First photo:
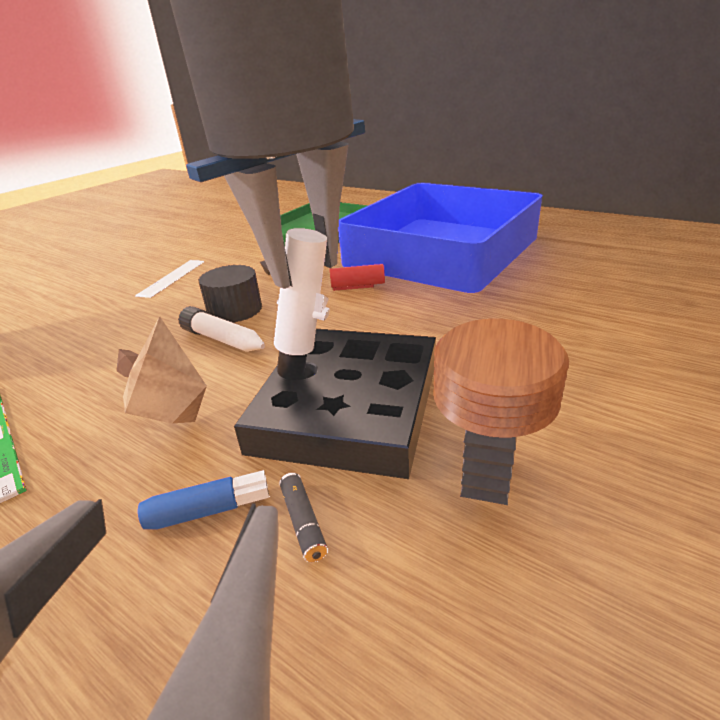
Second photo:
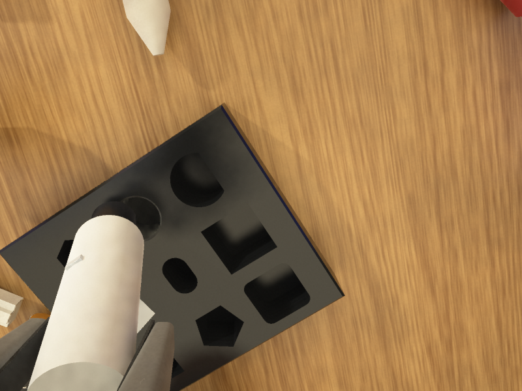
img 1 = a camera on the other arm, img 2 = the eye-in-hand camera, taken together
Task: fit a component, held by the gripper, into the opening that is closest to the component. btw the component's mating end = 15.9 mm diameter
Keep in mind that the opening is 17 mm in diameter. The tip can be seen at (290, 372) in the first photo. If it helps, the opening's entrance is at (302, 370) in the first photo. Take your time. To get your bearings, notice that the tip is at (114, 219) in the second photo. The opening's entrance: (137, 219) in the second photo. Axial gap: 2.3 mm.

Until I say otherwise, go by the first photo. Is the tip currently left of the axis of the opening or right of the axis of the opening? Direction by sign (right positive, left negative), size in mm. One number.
-6.9

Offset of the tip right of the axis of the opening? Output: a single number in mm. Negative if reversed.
-6.9

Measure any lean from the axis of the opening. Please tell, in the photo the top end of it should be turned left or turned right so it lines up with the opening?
left

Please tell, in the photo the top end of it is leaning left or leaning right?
right

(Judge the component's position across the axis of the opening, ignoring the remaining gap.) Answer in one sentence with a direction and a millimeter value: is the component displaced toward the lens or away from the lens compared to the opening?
It is displaced 3.5 mm toward the lens.
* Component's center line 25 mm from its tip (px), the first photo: (295, 335)
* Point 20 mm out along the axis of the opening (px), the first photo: (297, 341)
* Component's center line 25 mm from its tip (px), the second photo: (107, 254)
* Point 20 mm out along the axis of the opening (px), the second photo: (122, 238)
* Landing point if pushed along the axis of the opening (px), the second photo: (116, 218)
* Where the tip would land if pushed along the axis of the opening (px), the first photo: (291, 375)
